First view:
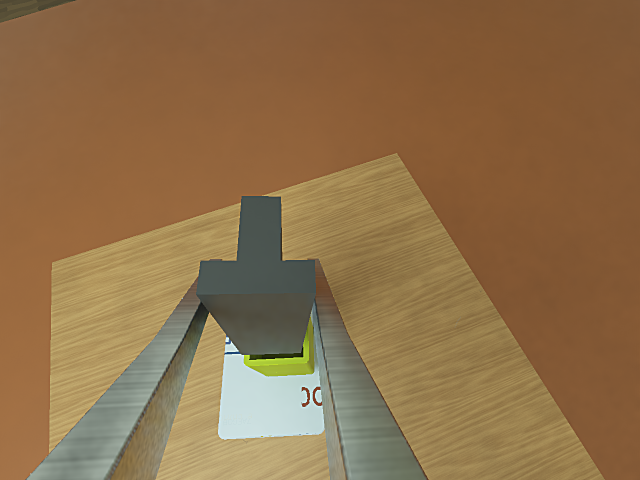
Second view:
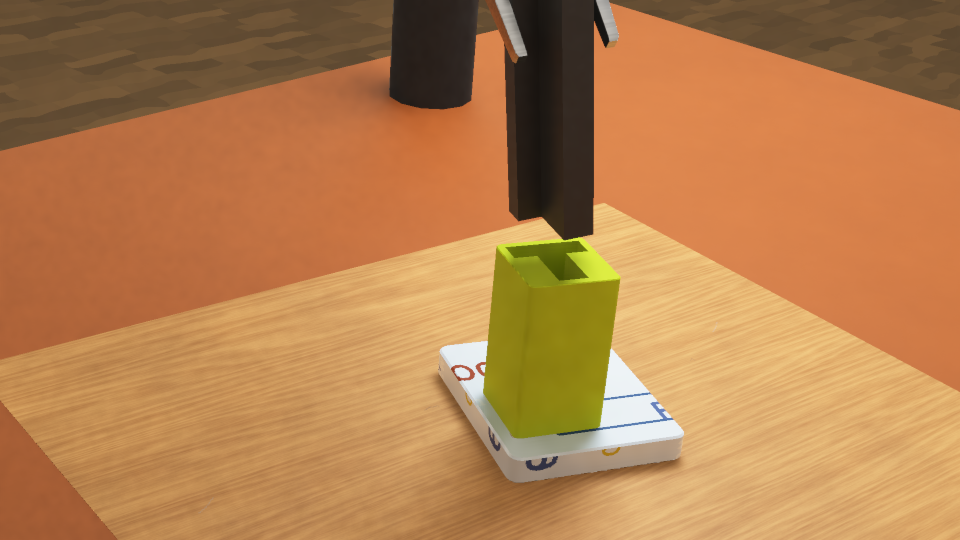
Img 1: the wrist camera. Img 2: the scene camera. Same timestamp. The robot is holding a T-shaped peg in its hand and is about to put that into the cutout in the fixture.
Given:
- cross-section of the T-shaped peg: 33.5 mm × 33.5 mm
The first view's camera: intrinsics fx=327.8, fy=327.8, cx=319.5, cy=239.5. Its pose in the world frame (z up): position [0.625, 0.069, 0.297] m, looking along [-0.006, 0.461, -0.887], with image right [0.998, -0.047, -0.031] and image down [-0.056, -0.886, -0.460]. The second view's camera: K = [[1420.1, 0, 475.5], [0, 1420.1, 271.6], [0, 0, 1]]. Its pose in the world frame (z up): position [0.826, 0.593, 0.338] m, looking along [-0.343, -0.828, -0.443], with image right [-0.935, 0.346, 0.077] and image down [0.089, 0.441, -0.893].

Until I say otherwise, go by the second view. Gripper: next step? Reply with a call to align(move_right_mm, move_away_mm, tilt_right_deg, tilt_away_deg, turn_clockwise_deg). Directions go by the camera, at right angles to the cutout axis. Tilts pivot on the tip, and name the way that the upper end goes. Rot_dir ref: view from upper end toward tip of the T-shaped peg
align(0.1, 0.0, 6, 3, 0)

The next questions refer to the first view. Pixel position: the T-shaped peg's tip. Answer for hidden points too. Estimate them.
x=272, y=324

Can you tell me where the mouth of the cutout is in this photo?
x=276, y=331

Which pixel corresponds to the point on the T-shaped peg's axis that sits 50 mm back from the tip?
x=268, y=298

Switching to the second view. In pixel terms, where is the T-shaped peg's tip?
x=562, y=220

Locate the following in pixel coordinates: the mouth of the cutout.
x=557, y=261

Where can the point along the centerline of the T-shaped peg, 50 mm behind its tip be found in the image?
x=561, y=106

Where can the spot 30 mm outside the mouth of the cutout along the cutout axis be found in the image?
x=565, y=194

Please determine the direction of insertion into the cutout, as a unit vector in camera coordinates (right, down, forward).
[-0.08, 0.89, 0.44]

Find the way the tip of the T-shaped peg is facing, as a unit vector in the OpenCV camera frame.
[0.04, 0.87, 0.48]

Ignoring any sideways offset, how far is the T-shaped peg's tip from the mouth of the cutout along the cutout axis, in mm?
18.6 mm

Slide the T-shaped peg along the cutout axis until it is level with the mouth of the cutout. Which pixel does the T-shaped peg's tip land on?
x=557, y=261

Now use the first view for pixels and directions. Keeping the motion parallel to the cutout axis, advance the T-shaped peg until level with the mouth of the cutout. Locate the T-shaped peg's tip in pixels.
x=276, y=331
